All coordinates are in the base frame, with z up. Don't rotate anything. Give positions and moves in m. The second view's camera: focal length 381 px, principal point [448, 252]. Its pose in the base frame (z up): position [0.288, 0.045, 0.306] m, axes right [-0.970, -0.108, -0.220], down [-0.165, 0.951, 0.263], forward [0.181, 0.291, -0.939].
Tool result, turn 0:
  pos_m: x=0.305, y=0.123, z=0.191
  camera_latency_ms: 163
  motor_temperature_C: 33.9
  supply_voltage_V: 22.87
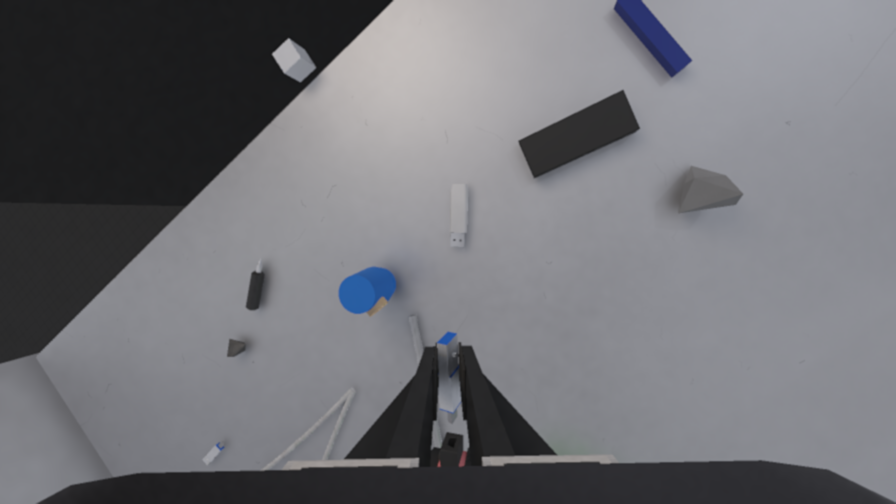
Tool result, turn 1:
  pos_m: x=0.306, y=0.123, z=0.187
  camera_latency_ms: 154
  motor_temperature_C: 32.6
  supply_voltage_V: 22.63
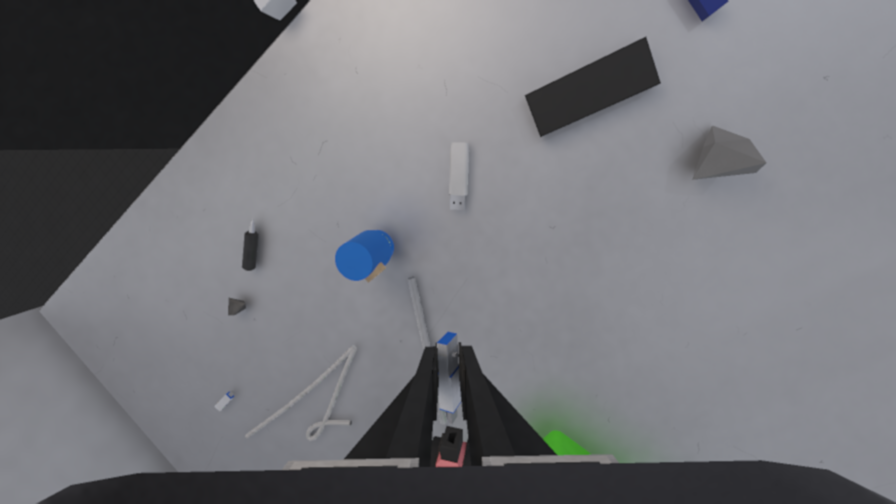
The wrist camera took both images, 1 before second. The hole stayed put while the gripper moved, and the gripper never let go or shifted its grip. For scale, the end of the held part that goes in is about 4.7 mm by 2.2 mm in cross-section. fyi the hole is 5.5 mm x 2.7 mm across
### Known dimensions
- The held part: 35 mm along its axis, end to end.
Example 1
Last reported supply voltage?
22.63 V
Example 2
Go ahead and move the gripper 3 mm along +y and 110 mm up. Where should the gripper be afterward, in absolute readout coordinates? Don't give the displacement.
x=0.306, y=0.126, z=0.297
